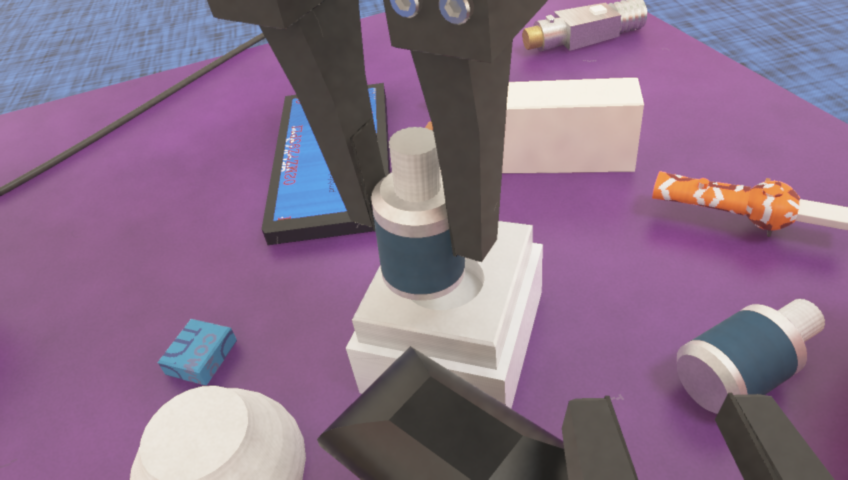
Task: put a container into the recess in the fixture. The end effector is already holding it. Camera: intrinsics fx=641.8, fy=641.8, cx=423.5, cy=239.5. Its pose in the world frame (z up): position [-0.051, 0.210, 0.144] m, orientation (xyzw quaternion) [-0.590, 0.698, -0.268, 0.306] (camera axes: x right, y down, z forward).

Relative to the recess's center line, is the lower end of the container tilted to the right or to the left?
Left
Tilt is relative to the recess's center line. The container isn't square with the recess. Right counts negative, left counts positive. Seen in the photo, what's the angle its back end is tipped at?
-3°
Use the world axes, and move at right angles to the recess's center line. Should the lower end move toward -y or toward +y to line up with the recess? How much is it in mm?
-y, 5 mm
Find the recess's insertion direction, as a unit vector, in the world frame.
[0.00, 0.00, -1.00]
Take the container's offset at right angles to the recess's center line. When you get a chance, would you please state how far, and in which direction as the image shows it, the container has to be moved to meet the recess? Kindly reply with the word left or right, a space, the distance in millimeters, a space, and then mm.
right 5 mm
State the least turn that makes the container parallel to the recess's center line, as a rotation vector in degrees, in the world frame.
[-3, 1, 0]
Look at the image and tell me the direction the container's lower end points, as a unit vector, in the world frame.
[0.01, 0.06, -1.00]
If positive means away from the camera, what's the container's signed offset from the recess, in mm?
-9 mm
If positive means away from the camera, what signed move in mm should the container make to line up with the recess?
+9 mm
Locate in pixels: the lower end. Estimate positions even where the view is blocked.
(423, 275)
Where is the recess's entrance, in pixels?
(443, 279)
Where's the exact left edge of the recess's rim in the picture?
(403, 285)
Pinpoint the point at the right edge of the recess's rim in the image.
(483, 273)
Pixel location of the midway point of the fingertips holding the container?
(421, 233)
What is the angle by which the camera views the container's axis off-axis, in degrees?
44°
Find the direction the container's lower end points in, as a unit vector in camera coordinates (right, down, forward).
[0.05, 0.74, 0.68]
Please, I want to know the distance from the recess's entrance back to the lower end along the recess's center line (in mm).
12 mm
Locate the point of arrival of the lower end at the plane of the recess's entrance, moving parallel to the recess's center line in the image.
(428, 307)
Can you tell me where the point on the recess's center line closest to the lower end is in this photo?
(439, 247)
